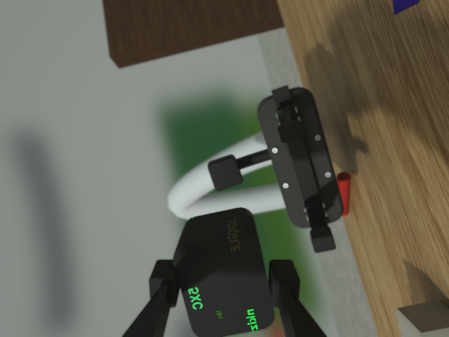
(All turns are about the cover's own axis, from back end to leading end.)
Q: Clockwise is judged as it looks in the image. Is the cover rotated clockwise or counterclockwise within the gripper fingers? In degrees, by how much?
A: Counterclockwise, 13°
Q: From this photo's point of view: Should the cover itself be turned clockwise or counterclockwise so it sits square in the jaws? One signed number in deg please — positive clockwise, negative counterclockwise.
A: 13
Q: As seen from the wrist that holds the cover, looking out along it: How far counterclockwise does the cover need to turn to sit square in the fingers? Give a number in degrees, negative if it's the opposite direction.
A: -13
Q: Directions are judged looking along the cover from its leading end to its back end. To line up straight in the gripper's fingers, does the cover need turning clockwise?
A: No
